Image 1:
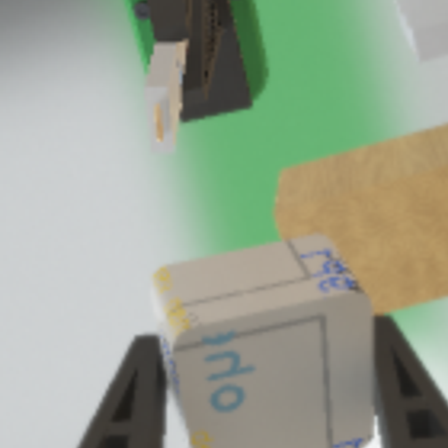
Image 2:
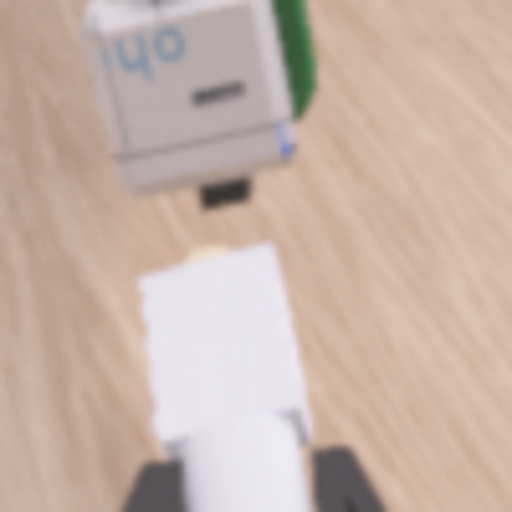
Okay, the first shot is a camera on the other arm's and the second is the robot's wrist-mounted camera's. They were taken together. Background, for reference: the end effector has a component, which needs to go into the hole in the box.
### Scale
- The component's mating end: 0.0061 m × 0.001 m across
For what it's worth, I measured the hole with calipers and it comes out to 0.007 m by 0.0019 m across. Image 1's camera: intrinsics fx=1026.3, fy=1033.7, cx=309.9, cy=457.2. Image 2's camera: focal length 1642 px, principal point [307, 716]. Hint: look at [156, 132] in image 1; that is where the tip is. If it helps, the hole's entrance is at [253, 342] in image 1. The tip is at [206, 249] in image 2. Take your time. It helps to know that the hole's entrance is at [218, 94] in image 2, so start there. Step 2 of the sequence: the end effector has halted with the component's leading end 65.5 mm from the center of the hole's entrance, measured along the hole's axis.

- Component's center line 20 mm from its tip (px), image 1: [165, 89]
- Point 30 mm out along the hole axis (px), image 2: [220, 152]
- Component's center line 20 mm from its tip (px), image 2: [226, 378]
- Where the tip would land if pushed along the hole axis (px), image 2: [205, 96]
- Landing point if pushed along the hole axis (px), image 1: [251, 332]

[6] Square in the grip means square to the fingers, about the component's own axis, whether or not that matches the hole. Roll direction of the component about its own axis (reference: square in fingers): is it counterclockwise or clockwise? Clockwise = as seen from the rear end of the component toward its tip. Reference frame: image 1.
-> Counterclockwise

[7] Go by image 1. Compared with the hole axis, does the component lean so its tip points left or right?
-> Left

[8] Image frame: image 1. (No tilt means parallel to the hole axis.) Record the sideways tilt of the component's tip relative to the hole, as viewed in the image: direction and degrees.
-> Left, 15°

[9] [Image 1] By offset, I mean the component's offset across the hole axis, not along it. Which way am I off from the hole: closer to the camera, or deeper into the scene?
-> Closer to the camera.

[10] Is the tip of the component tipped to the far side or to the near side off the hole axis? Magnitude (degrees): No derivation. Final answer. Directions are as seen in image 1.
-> Near side, 6 degrees

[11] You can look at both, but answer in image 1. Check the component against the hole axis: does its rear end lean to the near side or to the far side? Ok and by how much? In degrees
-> Far side, 6 degrees

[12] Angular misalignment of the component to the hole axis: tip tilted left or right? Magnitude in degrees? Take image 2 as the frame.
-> Left, 4 degrees
